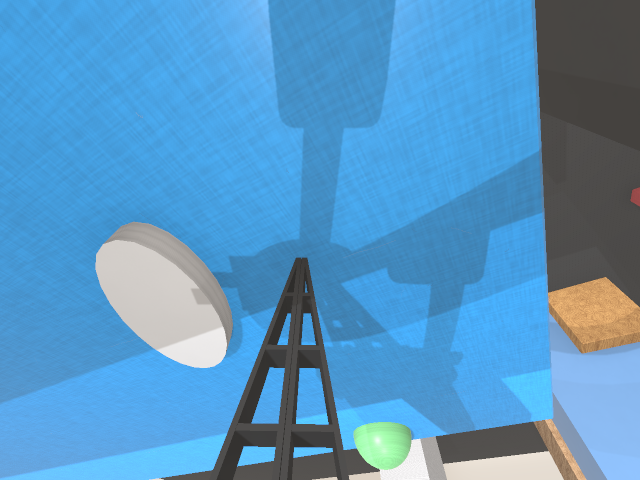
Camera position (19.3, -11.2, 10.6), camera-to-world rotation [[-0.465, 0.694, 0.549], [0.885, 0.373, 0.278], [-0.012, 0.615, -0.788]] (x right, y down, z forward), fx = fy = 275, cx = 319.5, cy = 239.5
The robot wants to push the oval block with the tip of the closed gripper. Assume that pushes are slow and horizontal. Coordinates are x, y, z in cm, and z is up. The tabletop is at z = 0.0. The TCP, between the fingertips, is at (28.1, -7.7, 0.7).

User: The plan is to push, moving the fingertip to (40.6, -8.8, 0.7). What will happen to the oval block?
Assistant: It slides along with almost no turn.

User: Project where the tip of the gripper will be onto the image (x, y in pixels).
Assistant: (215, 370)

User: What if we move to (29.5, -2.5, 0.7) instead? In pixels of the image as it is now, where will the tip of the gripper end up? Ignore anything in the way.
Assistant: (372, 313)
